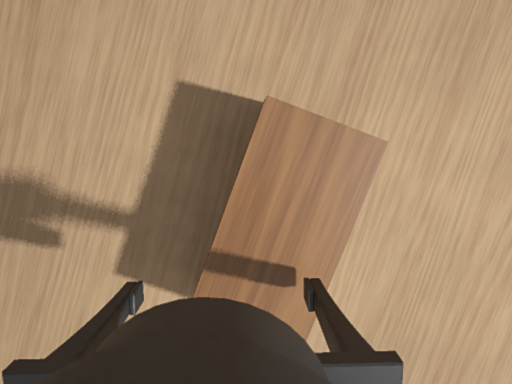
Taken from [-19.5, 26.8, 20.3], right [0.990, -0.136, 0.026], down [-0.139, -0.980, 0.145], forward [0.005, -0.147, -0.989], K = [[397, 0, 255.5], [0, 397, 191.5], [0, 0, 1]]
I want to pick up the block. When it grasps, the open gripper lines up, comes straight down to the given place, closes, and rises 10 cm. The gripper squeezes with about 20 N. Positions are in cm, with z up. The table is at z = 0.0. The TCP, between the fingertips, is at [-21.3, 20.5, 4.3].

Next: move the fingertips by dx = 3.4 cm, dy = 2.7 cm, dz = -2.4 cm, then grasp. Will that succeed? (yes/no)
yes
